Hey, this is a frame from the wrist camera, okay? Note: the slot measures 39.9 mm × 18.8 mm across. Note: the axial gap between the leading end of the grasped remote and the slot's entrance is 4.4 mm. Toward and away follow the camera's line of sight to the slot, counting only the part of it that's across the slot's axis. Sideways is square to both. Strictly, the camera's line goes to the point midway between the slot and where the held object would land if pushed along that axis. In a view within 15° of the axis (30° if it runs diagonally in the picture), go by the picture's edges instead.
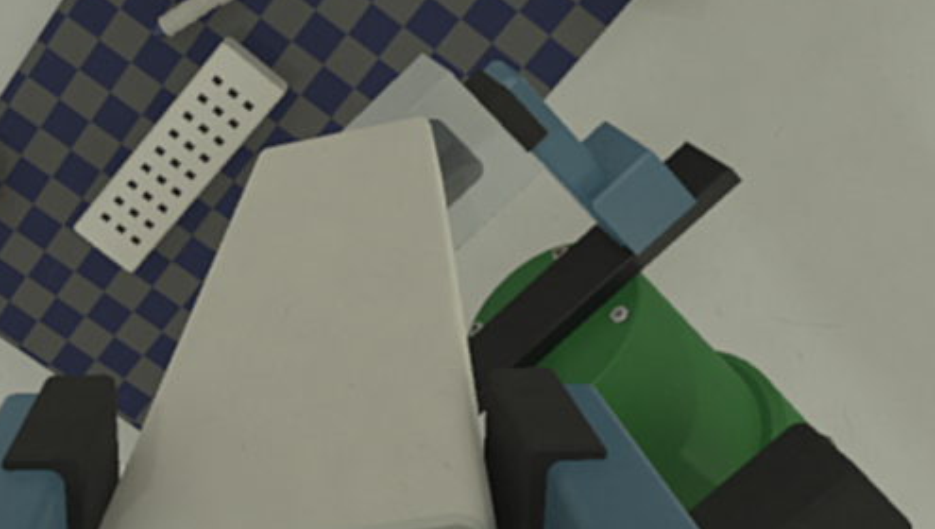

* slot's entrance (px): [399, 201]
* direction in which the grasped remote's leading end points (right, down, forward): [0.09, -0.31, 0.95]
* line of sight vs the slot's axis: 16.8°
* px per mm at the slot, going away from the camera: 4.1
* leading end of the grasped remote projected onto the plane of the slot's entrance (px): [348, 165]
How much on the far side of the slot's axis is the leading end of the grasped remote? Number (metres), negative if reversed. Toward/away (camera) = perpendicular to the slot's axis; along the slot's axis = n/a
-0.013
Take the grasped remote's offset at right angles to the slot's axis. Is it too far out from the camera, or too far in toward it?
Too far in toward the camera, 13 mm.
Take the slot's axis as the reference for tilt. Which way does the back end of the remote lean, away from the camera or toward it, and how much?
Away from the camera, 2.7 degrees.
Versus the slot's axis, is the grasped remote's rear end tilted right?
no
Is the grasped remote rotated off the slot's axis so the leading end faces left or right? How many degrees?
8.6° right
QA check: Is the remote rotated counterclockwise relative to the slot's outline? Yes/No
No
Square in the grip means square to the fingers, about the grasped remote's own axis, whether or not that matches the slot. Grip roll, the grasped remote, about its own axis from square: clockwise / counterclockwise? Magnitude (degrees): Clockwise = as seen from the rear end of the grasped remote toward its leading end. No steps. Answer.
14.0° counterclockwise
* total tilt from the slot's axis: 9.0°
